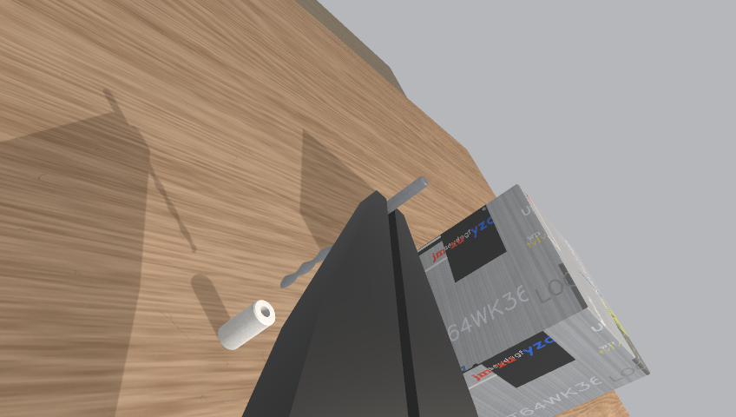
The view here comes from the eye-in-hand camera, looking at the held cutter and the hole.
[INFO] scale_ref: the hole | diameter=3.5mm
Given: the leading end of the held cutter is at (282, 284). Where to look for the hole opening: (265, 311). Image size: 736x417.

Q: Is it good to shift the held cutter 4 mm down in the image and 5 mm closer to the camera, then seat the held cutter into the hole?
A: Not yet. Swing the held cutter's tail end 2 deg farther from the camera, pivoting on its leading end. Then make that move, and guide it straight in.
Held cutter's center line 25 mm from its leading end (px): (340, 241)
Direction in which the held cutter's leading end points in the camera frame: [-0.74, 0.55, 0.40]
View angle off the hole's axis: 51 deg
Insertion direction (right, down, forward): [-0.75, 0.55, 0.36]
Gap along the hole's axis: 7 mm
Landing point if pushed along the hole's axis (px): (266, 295)
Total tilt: 2 deg
